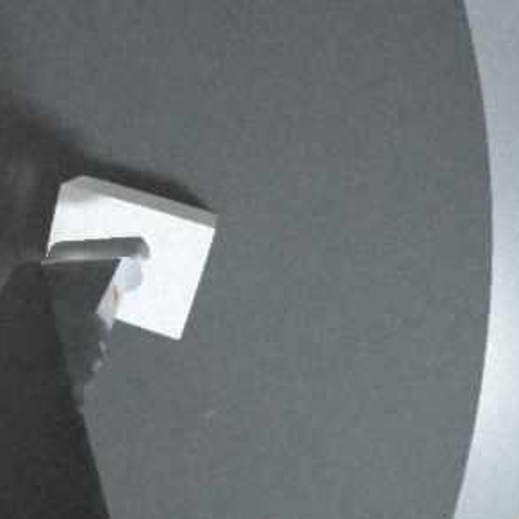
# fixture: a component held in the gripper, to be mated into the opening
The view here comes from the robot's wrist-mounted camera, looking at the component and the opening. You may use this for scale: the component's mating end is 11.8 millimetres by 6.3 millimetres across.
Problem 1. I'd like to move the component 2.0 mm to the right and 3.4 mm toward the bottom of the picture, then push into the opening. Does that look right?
Not yet. Tilt the component's tail end 3.3° to the left and 3.9° toward the top of the picture, pivoting on its leading end. Roll it 20.4° clockwise, as seen from its tail end. Then make that move, and guide it straight in.
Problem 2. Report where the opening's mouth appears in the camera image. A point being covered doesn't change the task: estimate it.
[125, 241]
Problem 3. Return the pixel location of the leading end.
[102, 247]
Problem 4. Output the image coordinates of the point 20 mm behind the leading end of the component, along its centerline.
[86, 273]
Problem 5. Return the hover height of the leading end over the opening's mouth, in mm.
22.9 mm
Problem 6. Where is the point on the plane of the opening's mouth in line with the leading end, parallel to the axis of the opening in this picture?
[120, 230]
